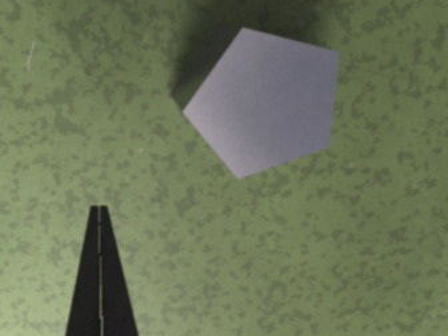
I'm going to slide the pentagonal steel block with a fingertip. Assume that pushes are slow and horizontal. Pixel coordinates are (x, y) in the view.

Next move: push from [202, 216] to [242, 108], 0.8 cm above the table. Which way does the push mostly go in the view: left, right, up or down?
up

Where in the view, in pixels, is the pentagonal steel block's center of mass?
[251, 96]

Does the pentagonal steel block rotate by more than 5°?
No
